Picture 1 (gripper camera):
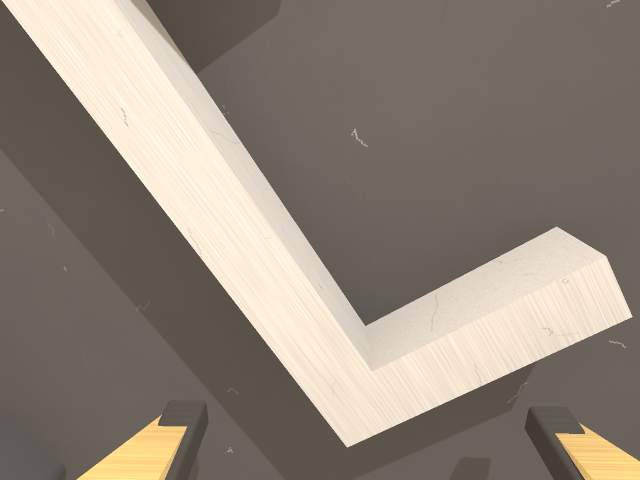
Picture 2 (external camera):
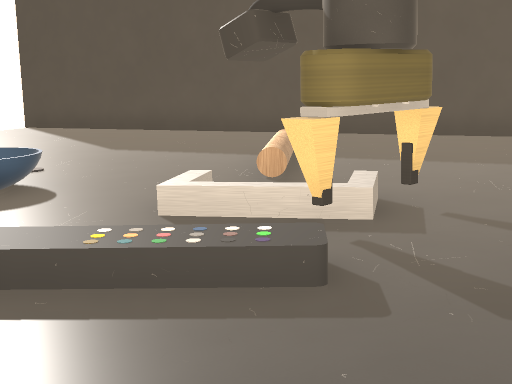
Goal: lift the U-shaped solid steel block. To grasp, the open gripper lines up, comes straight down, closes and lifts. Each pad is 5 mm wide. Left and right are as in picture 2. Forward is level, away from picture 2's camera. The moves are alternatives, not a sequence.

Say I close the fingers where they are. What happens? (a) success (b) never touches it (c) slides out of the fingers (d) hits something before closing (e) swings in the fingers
c

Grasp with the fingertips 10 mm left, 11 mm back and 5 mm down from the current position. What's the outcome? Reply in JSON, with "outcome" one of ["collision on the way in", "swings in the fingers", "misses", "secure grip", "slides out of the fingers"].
{"outcome": "slides out of the fingers"}

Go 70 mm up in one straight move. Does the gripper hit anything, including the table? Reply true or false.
false

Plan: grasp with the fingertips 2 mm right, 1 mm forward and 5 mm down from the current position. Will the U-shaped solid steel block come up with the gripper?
No

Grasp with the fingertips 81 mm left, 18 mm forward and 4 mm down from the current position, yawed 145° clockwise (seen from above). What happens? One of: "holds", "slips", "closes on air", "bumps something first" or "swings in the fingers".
holds

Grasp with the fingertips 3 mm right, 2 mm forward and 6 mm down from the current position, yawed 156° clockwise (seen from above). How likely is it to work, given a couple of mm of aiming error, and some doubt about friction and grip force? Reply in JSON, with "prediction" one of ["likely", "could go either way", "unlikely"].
{"prediction": "unlikely"}
